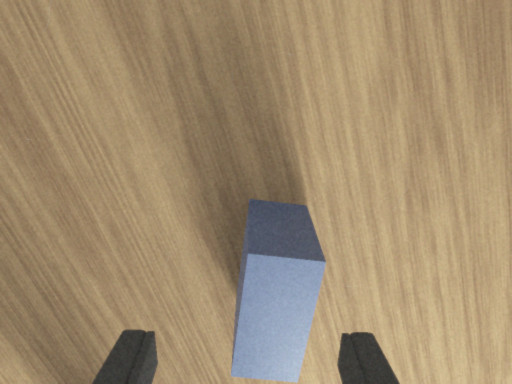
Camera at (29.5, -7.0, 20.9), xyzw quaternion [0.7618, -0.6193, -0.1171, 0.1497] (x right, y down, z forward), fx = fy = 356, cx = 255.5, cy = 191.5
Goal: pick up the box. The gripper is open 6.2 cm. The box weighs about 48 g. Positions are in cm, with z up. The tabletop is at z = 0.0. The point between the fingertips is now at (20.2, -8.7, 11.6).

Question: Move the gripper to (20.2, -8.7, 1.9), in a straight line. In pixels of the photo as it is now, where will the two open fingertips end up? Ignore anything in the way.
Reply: (198, 219) and (302, 220)

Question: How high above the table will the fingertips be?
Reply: 1.9 cm

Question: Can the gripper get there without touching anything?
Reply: No.

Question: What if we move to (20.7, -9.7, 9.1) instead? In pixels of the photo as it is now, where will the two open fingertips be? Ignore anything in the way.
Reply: (199, 291) and (353, 293)

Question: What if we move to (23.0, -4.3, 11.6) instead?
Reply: (18, 254) and (225, 257)

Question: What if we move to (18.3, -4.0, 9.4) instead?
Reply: (50, 321) and (203, 322)

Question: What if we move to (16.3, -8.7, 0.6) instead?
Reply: (192, 262) and (285, 263)
